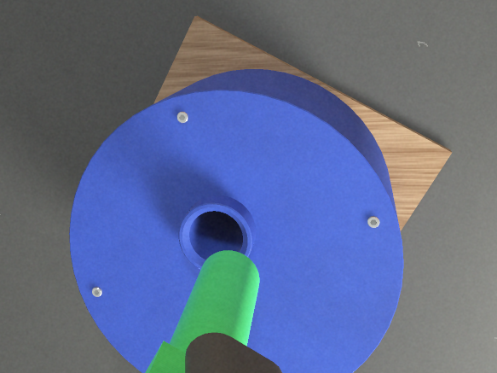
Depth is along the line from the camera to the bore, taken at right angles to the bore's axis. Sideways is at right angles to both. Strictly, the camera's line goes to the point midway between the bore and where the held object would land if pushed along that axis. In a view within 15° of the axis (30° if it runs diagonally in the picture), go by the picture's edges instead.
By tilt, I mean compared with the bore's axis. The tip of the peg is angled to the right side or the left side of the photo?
It is angled to the left side.
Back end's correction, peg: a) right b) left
b
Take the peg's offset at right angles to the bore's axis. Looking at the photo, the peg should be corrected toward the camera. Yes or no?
Yes
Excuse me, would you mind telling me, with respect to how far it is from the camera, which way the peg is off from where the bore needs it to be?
Too far from the camera
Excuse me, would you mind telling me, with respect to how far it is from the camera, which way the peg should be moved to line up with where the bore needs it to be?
Nearer the camera
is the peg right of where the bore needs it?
yes
